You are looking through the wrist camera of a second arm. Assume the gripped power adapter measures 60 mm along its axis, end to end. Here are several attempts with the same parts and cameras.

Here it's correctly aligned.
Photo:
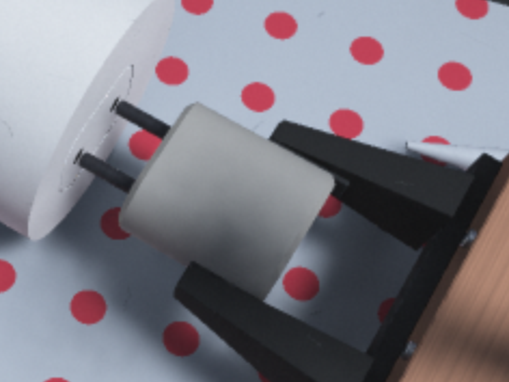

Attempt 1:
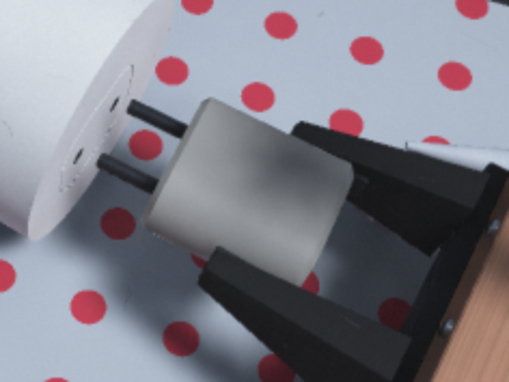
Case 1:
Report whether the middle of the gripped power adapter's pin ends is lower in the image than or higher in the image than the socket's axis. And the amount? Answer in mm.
Higher, 1.8 mm
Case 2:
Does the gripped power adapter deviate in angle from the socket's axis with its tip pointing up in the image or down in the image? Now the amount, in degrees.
Down, 3.1°
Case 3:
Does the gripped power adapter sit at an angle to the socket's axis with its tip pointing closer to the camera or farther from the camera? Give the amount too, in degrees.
Closer, 5.0°
